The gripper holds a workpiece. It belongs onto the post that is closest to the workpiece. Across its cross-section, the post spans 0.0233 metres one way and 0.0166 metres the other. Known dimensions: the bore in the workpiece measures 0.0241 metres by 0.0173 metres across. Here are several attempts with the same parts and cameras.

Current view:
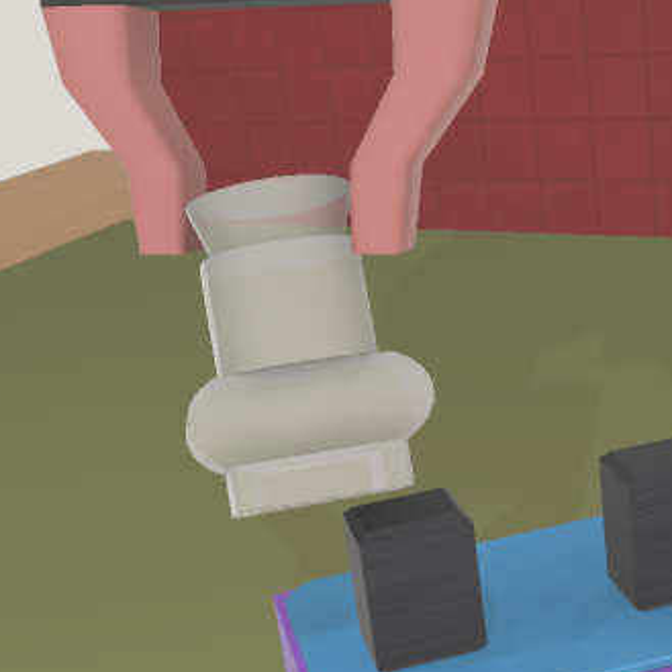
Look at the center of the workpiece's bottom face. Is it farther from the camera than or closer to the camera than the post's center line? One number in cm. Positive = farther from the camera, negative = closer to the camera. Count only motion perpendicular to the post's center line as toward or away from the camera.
-0.5
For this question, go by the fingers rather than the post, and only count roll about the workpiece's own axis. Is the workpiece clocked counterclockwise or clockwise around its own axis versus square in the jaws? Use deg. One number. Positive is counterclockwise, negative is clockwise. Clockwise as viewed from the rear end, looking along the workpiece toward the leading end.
+21
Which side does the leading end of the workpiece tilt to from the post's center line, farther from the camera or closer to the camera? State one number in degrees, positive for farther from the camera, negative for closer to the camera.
-26
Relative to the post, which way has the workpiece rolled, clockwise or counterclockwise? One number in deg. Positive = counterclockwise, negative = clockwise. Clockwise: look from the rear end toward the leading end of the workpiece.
-1
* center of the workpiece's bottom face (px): (320, 501)

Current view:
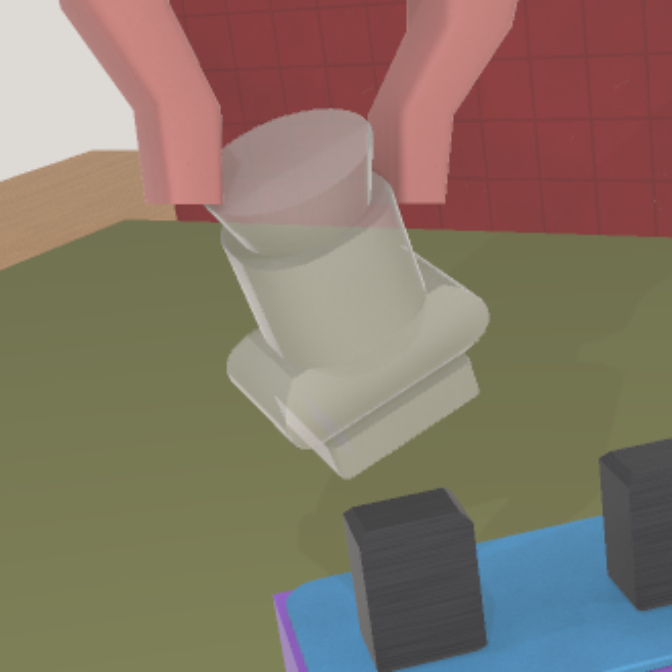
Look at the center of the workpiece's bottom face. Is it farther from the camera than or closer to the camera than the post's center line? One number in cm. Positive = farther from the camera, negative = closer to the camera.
+1.5
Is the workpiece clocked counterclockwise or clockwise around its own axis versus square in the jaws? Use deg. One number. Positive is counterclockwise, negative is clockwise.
+6
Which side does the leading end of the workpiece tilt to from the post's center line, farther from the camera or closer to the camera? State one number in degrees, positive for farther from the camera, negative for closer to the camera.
+18
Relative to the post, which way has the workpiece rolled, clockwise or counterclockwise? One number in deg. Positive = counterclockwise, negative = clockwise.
+15
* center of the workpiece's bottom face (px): (381, 406)

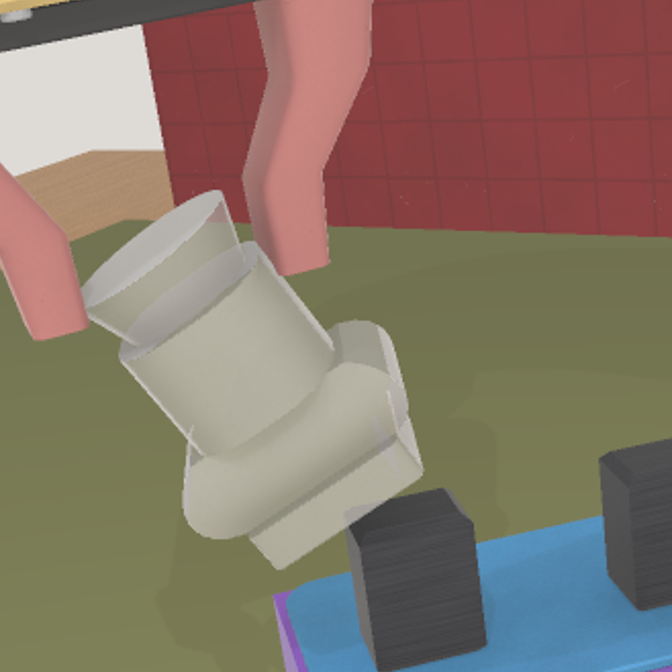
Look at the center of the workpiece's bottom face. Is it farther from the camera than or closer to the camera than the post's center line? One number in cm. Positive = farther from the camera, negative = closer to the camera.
-0.6
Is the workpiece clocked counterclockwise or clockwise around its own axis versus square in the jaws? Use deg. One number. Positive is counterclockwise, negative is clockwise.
-18
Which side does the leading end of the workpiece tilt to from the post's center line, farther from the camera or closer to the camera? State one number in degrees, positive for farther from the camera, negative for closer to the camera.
+3
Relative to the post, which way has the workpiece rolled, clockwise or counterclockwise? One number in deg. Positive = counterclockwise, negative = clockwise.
-9
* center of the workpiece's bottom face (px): (345, 492)

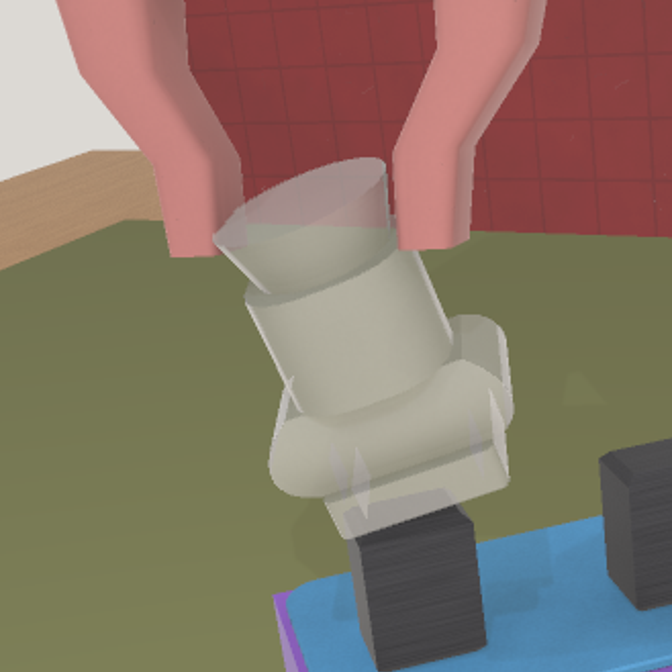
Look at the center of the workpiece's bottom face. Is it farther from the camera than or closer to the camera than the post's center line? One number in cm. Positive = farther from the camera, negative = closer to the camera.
-0.5
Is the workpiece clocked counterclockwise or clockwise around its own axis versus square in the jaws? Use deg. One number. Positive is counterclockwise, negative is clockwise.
+13
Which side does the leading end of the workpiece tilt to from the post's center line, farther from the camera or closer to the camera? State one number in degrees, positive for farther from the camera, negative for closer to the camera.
+4
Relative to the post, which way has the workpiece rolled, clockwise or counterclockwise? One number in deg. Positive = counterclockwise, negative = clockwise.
-17
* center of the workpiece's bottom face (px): (425, 478)

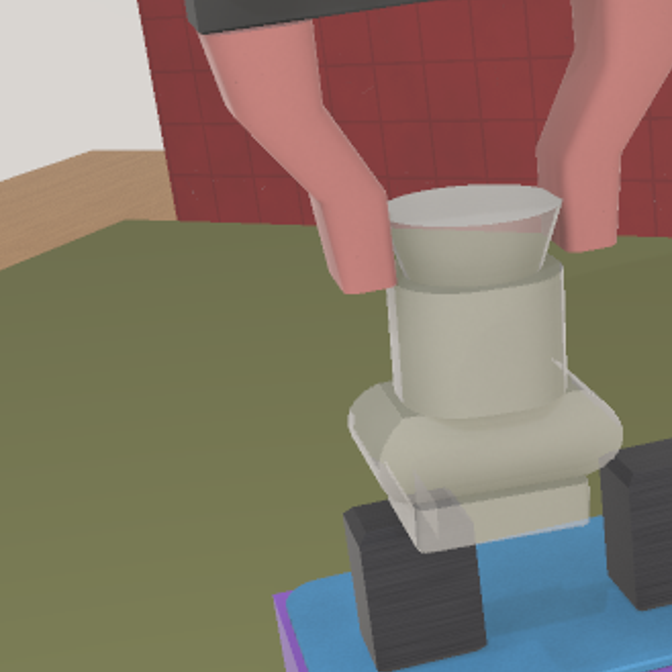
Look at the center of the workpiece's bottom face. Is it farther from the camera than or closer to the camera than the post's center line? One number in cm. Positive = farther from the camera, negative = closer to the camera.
-0.7
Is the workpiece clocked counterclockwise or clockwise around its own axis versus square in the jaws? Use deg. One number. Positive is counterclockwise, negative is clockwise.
0
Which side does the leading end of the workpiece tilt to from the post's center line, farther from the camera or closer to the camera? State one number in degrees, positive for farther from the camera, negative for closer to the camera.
-1
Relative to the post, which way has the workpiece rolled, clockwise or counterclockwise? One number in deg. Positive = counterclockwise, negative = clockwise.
0
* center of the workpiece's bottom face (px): (486, 510)

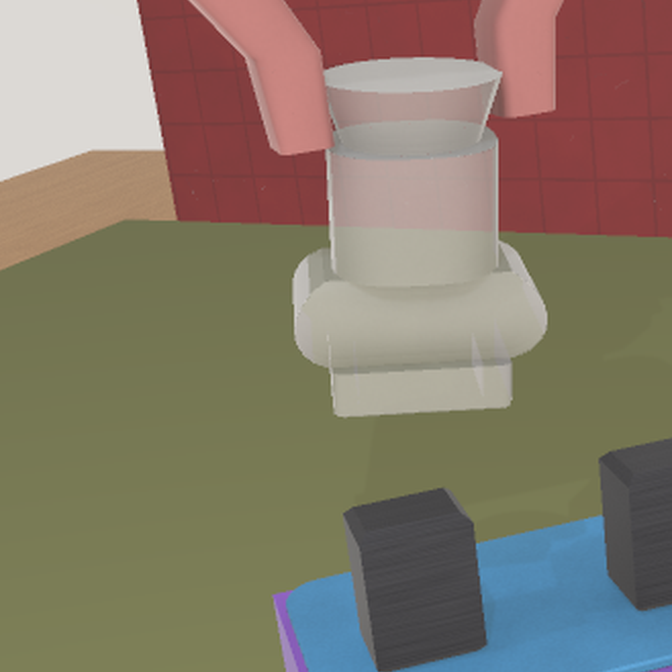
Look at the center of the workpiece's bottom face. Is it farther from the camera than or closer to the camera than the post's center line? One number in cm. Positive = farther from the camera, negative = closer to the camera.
+0.5
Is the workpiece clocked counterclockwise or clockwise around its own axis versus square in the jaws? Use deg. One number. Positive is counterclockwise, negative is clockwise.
-10
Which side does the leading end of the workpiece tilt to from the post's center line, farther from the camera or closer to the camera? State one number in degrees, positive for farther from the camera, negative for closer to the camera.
+3
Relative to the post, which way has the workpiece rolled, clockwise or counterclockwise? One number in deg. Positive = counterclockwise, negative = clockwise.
-9
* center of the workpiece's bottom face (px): (417, 384)

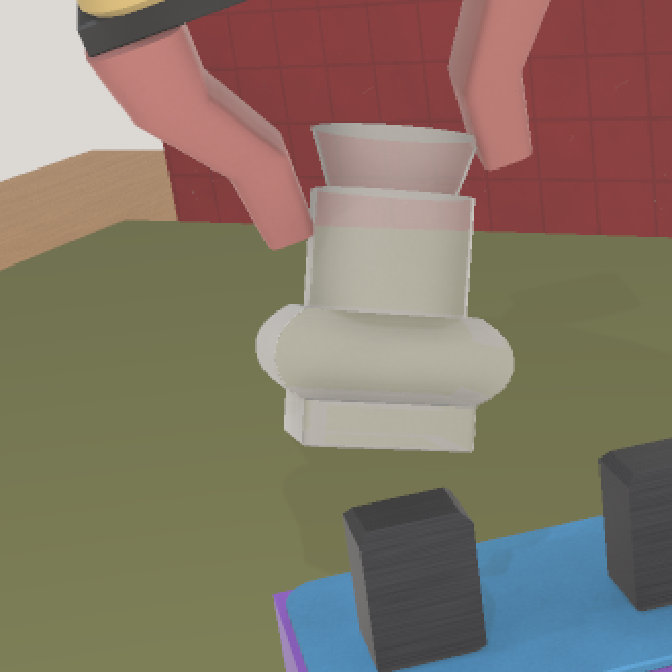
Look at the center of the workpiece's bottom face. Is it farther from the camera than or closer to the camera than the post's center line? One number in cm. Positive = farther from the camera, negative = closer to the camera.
+0.5
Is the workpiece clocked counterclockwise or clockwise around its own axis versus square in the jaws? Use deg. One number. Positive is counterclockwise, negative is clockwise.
+12
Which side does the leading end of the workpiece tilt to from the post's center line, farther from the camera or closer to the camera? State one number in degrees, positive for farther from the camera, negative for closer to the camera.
-16
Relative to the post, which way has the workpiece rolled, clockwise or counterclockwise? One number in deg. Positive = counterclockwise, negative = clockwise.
0
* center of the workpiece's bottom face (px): (375, 440)
